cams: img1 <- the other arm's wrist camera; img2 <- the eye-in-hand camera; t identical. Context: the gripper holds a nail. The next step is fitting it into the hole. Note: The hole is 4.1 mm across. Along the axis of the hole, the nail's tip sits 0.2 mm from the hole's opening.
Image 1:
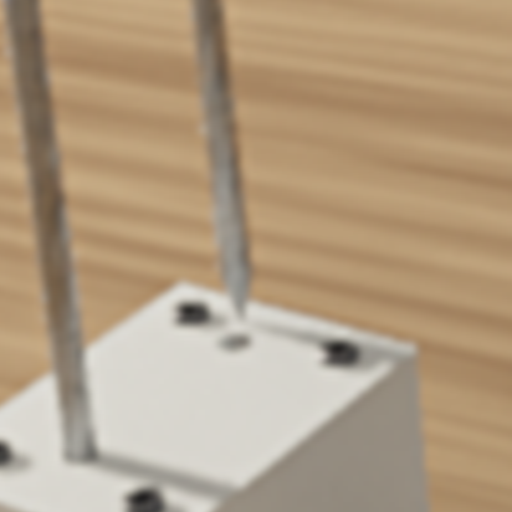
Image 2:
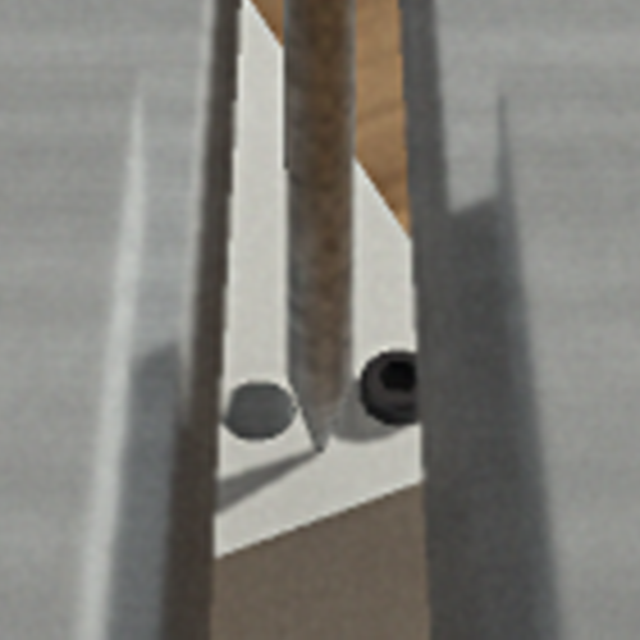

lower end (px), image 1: (241, 321)
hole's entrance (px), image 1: (235, 342)
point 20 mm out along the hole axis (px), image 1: (215, 164)
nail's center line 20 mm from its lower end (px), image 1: (222, 144)
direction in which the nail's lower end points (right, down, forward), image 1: [0.11, 0.93, 0.36]
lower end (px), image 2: (319, 448)
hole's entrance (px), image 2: (257, 410)
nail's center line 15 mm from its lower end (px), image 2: (319, 218)
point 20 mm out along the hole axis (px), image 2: (250, 103)
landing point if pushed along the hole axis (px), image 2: (320, 450)
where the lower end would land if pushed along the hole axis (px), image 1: (241, 322)
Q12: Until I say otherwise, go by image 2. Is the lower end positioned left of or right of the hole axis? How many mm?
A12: right, 3.2 mm
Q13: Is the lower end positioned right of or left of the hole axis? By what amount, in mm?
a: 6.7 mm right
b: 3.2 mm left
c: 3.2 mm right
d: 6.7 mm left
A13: c
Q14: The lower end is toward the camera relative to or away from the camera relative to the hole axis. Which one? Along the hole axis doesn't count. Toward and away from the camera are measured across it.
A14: toward
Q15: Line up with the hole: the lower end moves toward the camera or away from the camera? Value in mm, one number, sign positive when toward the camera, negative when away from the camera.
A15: -2.7
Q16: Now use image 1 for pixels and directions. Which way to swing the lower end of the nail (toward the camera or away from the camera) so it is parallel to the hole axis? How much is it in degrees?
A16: 0°
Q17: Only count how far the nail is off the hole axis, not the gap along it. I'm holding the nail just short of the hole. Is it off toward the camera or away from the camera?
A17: It's off away from the camera.
